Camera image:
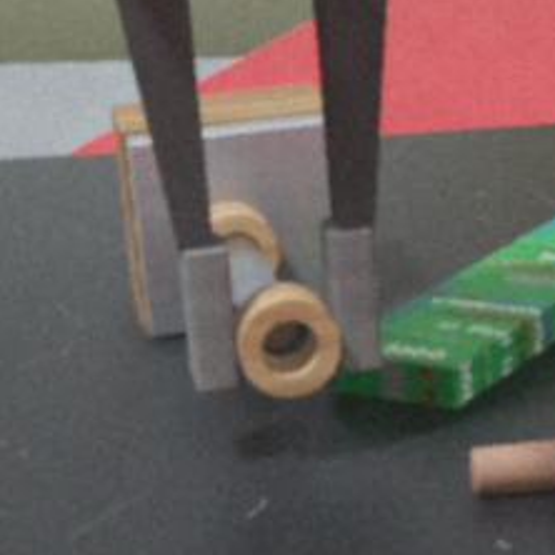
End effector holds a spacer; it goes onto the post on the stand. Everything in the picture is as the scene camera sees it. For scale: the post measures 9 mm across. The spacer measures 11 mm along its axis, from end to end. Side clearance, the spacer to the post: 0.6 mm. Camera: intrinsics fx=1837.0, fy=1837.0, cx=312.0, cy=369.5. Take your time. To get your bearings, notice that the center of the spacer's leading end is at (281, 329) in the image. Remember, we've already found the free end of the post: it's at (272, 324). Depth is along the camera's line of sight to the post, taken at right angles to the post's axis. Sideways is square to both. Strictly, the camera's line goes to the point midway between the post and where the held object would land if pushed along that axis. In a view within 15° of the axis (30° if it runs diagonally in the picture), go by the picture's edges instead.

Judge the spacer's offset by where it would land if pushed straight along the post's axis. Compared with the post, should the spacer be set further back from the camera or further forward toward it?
Further back

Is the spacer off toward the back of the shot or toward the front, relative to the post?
Toward the front
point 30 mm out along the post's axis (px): (299, 377)
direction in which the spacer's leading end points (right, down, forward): [-0.15, -0.31, 0.94]
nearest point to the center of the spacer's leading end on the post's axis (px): (279, 338)
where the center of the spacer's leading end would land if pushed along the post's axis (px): (273, 315)
